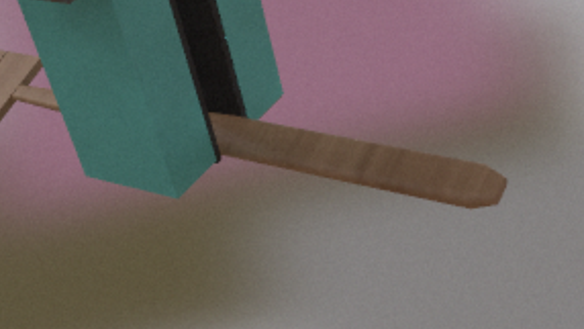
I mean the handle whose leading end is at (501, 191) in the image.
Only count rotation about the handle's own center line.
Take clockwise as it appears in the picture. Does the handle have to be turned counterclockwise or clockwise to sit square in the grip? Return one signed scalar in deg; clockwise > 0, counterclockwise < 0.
16.0
